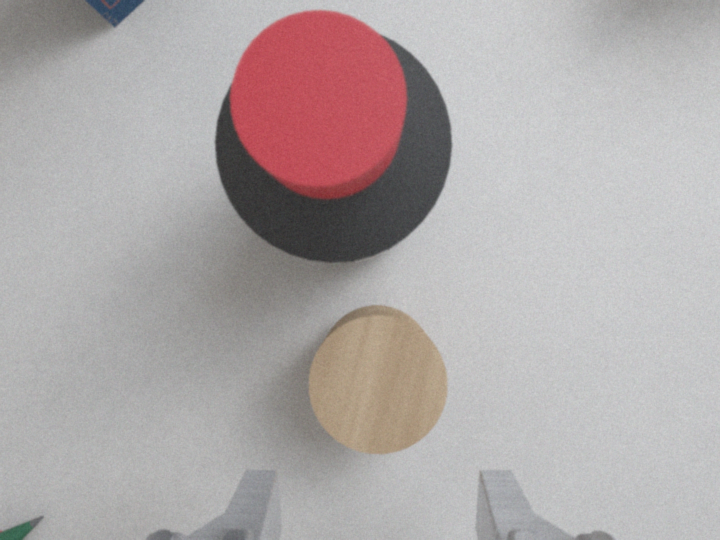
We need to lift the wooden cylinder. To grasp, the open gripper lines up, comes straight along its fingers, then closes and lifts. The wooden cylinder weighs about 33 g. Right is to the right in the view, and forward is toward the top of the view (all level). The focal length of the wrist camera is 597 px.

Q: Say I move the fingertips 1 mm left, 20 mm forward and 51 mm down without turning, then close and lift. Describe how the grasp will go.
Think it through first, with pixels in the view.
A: Open fingertips: [299, 379] and [446, 378]
Their height above the table: 17 mm
Way in: clear.
The fingers overlap it by 30 mm from their tips.
Width at the pads: 39 mm
Once gripped, the pads press on it head-on.
Weight: about 33 g
Center of mass: [377, 371]
The pads can hold that.
Answer: It's held firmly, and lifts cleanly.

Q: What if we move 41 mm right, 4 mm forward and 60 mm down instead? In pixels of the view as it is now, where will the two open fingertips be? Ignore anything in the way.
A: [423, 420] and [565, 420]
